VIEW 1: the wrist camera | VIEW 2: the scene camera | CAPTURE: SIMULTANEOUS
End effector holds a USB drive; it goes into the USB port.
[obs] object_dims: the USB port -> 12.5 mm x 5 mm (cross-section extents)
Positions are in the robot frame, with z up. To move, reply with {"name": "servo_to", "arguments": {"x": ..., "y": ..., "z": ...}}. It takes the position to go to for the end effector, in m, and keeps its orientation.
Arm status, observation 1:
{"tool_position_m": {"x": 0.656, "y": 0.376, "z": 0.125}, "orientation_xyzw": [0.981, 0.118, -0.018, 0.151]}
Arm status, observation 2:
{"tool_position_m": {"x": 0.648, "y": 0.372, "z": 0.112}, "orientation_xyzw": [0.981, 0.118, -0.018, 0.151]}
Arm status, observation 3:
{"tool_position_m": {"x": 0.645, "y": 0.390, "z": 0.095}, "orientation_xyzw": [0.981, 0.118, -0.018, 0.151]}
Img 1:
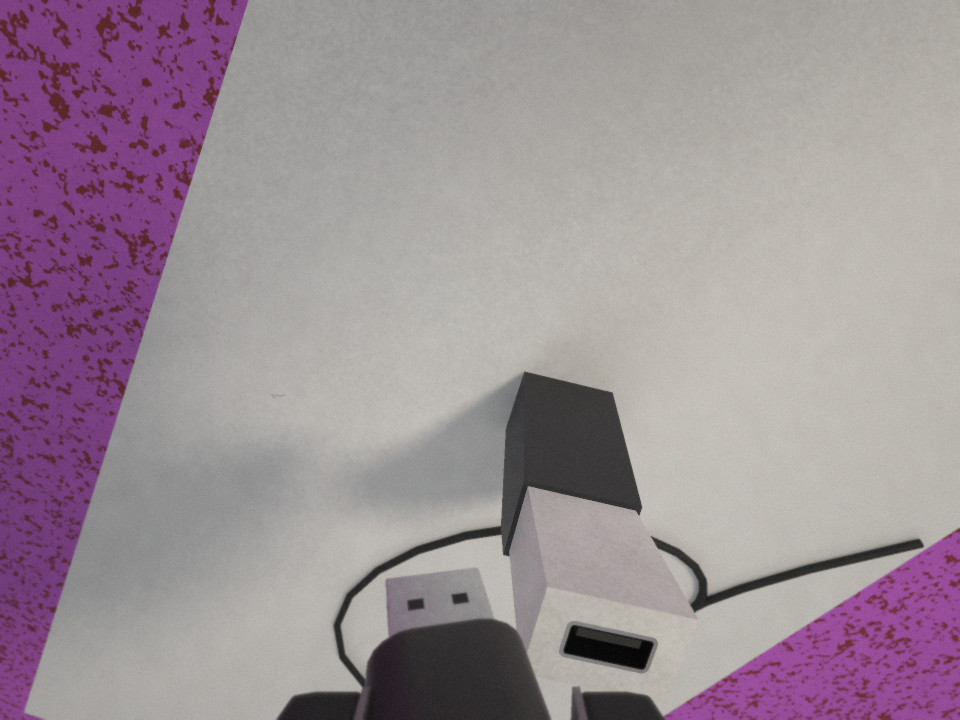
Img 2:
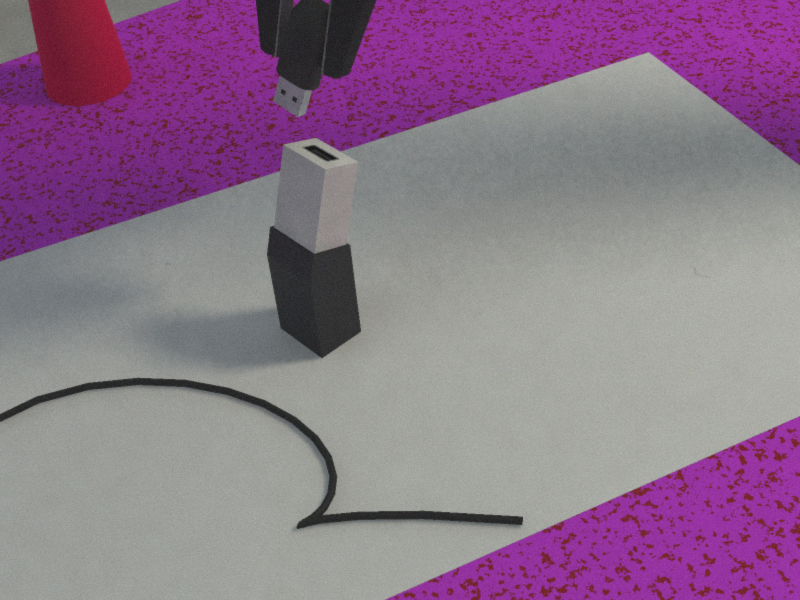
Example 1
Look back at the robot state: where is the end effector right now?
{"x": 0.645, "y": 0.390, "z": 0.095}
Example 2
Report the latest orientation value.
[0.981, 0.118, -0.018, 0.151]
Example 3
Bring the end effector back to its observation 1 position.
{"name": "servo_to", "arguments": {"x": 0.656, "y": 0.376, "z": 0.125}}
